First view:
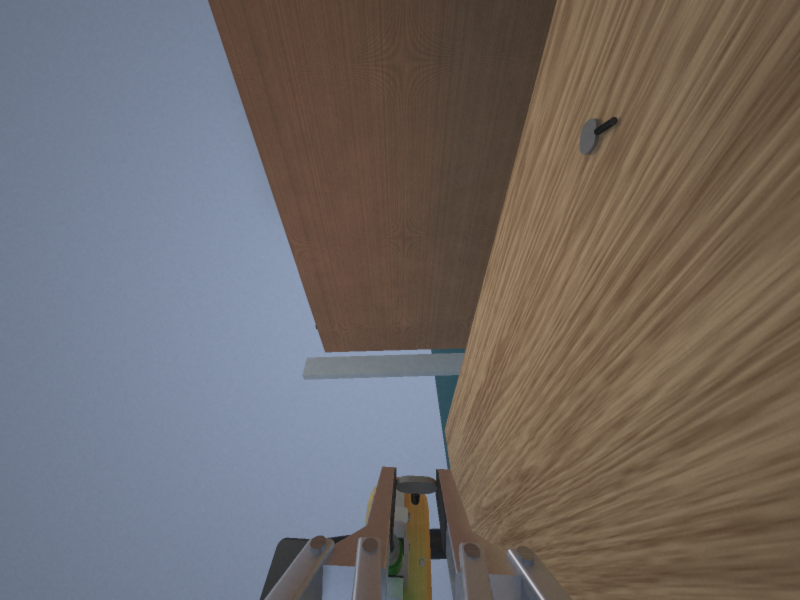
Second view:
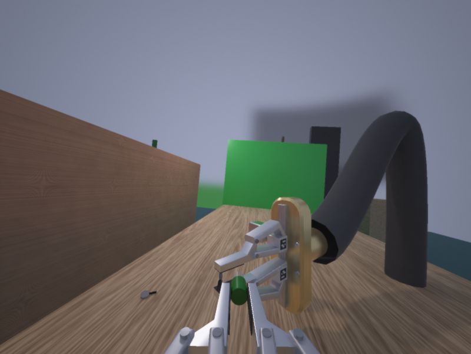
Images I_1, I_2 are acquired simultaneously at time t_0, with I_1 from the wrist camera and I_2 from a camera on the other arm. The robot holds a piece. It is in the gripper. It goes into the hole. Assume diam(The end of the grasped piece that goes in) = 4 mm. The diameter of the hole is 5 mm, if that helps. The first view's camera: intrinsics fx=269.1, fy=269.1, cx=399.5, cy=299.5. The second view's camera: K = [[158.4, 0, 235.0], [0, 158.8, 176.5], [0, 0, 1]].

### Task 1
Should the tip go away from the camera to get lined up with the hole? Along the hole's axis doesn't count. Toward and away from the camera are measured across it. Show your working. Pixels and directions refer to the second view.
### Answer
The second view: tip at [219, 289], hole at [238, 276]
The first view: tip at [415, 500], hole at [388, 545]
Let g be the gap along the axis, d the offset away from the second view's camera, and s the offset to the right in the second view
s ≈ -15.7 mm
In the second view it looks -8.4 mm out along the axis: 0.49 g - 0.87 d - 0.09 s = -8.4
In the first view it looks 14.2 mm across the axis (right is positive): 0.99 d - 0.16 s = 14.2
Solving: g = 0.9 mm, d = 11.8 mm
So: no

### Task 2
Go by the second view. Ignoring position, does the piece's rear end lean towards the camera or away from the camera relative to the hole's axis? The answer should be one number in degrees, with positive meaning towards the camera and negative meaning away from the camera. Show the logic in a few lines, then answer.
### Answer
Tip at [219, 289]
20 mm back along its center line: [221, 276]
If it were straight, that would be at [221, 276]
The difference has a component of 0.0 px away from the camera
At about 1.06 px/mm, that's 0.0 / 1.06 = 0.0 mm
Its rear end leans asin(0.0 / 20) = 0° that way
So: 0
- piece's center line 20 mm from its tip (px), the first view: [416, 482]
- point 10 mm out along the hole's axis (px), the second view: [238, 270]
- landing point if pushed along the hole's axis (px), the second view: [218, 290]
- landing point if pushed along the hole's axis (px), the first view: [415, 501]
